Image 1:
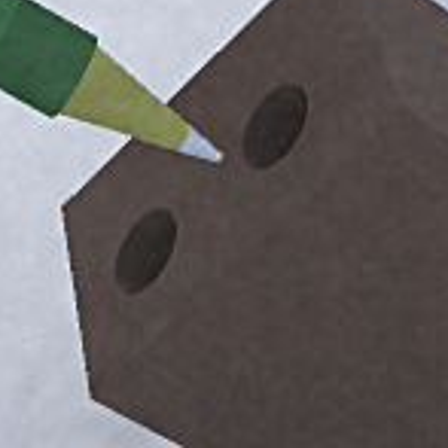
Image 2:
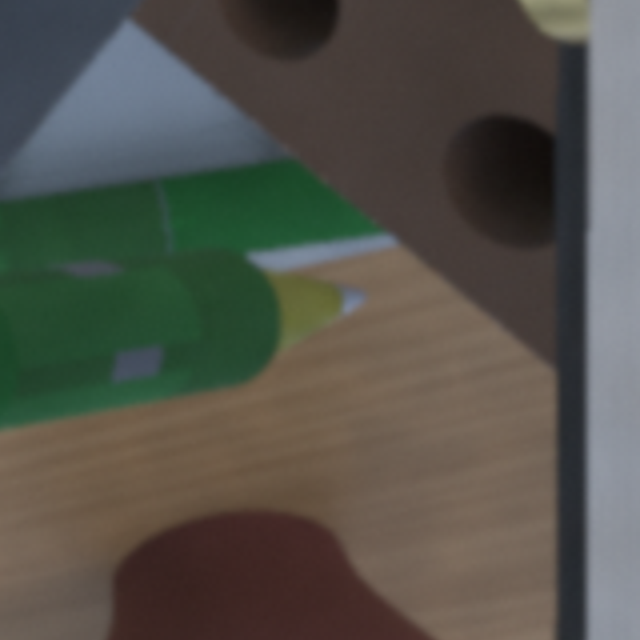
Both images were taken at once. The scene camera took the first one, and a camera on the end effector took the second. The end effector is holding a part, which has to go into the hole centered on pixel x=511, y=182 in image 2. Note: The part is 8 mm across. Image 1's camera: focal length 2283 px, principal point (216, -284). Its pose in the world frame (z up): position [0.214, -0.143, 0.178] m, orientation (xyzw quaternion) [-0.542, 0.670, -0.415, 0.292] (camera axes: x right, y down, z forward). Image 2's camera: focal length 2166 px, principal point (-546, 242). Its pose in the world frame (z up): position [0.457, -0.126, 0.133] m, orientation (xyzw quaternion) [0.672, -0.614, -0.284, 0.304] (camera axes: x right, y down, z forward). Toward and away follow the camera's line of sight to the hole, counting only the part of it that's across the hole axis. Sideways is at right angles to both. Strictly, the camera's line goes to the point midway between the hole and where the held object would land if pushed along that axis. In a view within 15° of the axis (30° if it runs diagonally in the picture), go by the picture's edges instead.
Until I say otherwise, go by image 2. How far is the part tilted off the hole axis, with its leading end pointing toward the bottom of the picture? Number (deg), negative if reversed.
14

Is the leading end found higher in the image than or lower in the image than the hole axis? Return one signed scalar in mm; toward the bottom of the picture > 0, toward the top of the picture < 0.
0.3

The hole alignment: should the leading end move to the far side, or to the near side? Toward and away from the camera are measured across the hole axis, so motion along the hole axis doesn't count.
Near side

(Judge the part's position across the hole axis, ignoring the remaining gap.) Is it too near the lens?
No

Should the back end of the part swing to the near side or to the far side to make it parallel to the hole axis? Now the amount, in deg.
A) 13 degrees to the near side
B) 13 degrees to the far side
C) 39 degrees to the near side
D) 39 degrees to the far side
B

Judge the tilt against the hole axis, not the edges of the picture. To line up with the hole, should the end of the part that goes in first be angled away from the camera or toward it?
toward
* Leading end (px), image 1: (219, 158)
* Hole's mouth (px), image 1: (274, 126)
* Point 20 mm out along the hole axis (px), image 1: (109, 23)
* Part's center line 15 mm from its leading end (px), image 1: (70, 75)
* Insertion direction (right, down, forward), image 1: [0.73, 0.53, 0.44]
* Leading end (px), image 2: (359, 296)
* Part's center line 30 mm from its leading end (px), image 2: (46, 344)
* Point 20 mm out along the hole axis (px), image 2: (319, 318)
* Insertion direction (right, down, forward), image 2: [0.77, -0.38, 0.51]
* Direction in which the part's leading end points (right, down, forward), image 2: [0.80, -0.07, 0.60]
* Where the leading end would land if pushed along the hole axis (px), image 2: (424, 250)
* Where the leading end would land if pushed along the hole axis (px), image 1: (279, 194)
